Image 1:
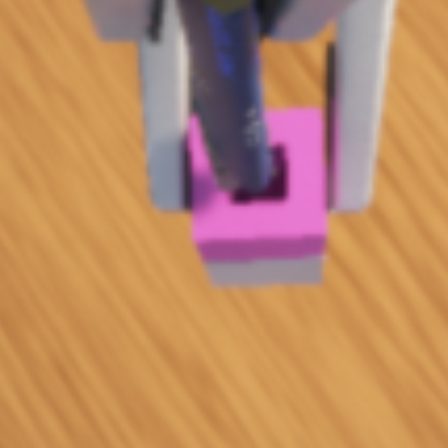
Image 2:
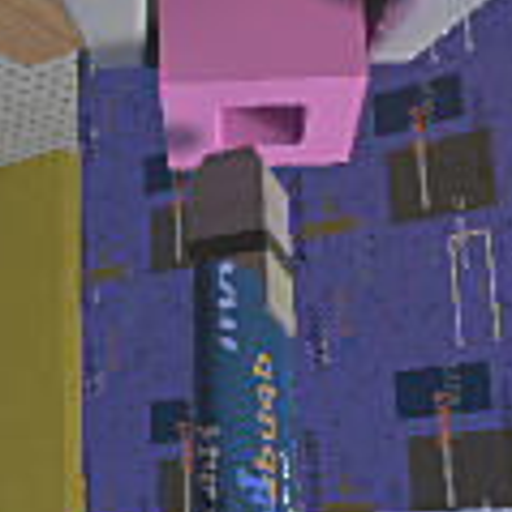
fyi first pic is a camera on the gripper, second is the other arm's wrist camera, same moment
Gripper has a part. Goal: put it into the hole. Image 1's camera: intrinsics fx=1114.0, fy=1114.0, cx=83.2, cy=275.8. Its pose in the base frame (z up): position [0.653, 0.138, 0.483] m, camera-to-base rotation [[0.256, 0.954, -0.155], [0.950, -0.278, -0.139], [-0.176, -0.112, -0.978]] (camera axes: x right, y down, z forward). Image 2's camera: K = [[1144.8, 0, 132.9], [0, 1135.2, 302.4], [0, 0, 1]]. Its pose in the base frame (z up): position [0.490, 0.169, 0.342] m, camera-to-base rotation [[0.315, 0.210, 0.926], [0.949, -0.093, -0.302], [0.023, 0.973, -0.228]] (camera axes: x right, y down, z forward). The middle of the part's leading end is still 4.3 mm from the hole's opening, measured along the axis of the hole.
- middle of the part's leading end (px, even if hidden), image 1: (239, 168)
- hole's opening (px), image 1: (257, 174)
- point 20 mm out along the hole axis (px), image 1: (252, 138)
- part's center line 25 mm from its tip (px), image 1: (228, 104)
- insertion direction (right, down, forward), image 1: [0.19, 0.19, 0.96]
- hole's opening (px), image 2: (260, 126)
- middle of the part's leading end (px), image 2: (236, 160)
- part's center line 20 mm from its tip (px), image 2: (242, 318)
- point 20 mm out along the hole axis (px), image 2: (267, 286)
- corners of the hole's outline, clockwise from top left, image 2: (214, 107), (309, 103), (302, 144), (215, 147)
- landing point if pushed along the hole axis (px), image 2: (235, 127)
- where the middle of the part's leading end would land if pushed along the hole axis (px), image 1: (240, 175)
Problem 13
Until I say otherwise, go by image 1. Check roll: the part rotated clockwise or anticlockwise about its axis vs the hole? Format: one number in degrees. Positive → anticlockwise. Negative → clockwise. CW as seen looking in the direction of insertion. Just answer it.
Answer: 19
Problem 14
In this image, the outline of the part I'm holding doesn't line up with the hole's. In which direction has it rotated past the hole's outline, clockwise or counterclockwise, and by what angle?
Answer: Counterclockwise, 19°.
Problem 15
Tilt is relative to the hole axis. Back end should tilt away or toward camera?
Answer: toward
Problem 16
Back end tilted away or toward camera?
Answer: away
